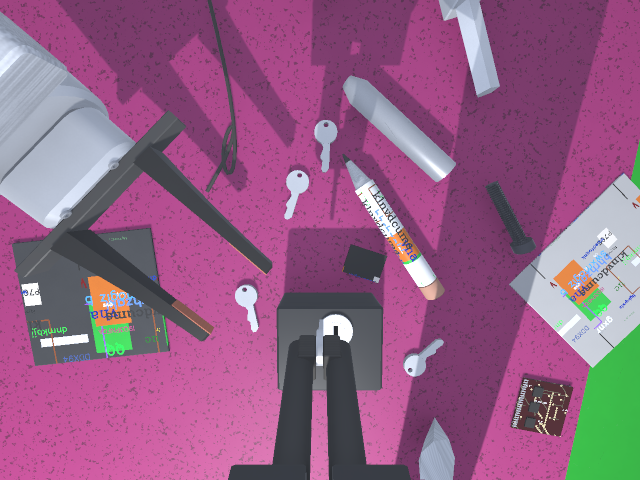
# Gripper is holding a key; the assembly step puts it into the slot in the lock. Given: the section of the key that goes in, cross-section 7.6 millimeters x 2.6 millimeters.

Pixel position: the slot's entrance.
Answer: [335, 331]
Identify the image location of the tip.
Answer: [321, 323]
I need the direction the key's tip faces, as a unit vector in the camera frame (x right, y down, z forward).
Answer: [0.03, -0.10, 0.99]
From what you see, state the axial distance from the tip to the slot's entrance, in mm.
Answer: 7.9 mm
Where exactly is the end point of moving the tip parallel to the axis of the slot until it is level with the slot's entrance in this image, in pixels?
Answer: [321, 319]
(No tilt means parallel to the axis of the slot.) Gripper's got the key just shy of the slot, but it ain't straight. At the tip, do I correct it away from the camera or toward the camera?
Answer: Away
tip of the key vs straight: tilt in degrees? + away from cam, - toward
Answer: -2°
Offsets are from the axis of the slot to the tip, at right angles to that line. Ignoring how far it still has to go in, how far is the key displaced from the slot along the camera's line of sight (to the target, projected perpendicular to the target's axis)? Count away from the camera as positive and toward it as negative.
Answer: -9.8 mm
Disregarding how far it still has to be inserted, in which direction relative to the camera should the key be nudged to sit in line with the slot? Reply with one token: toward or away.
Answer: away
